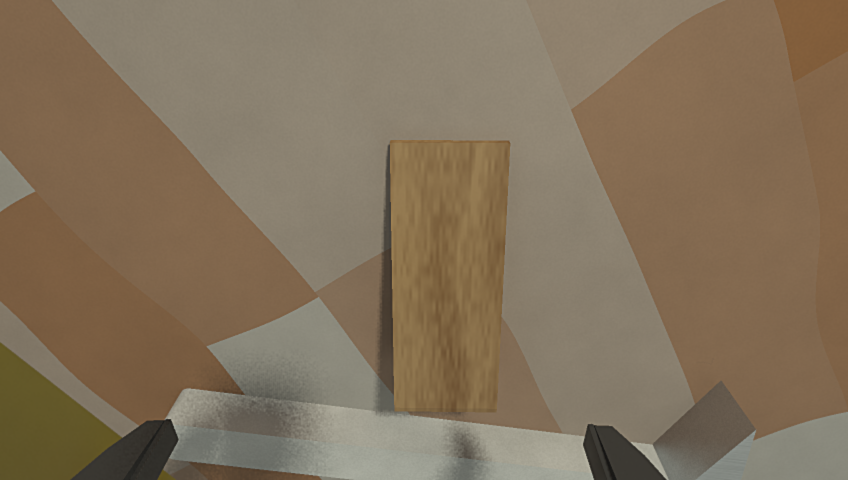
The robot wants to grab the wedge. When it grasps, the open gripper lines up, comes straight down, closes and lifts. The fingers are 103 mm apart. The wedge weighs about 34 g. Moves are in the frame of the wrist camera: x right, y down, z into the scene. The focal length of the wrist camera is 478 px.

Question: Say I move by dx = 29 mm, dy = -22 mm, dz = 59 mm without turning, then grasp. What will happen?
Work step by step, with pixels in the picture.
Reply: Open fingertips: (333, 308) and (609, 310)
Their height above the table: 10 mm
Way in: clear.
The fingers overlap it by 8 mm from their tips.
Width at the pads: 39 mm
Once gripped, the pads press on it head-on.
Weight: about 34 g
Center of mass: (446, 308), 1 mm horizontally from the middle of where it's gripped
The pads can hold that.
Answer: It's held firmly, and lifts cleanly.
